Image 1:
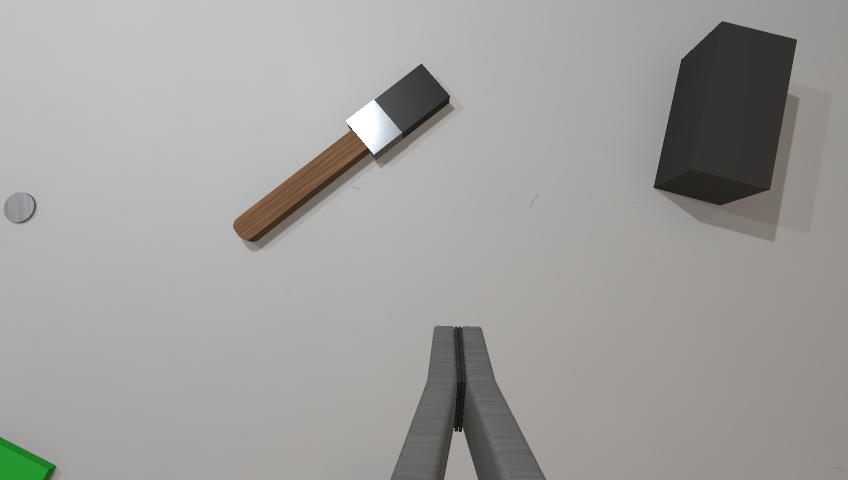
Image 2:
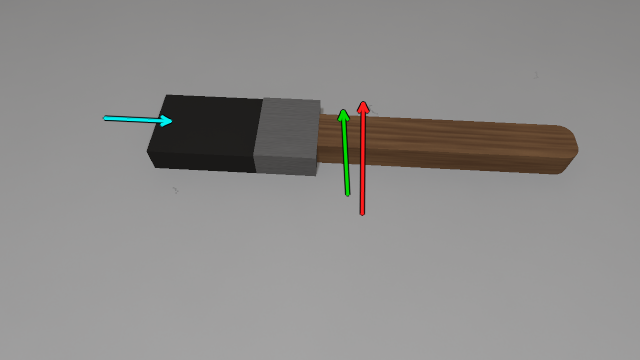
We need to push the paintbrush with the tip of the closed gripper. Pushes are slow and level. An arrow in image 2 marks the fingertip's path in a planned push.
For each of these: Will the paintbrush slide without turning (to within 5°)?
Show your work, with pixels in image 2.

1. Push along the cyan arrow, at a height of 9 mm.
Center of mass: [334, 138]
Path: [105, 118] to [169, 121]
Looking along the push, its line passes 3 mm left of the center of mass.
That leaves almost no lever to turn it.
Answer: Yes
